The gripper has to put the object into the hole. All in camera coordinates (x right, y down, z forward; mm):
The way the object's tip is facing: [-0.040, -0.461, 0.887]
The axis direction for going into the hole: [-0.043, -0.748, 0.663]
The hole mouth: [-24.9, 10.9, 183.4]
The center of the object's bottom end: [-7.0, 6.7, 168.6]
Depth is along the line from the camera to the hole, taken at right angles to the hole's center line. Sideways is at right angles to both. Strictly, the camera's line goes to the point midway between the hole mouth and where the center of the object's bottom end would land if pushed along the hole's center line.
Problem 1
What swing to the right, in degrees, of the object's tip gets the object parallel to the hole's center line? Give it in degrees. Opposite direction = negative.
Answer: -2

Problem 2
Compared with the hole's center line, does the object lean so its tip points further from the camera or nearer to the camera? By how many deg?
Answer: Further, 21°

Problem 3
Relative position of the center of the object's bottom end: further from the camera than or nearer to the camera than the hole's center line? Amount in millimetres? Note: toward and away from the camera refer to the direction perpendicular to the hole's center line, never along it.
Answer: Nearer, 15.2 mm

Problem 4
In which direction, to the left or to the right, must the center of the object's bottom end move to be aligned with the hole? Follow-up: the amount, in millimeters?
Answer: Left, 16.4 mm
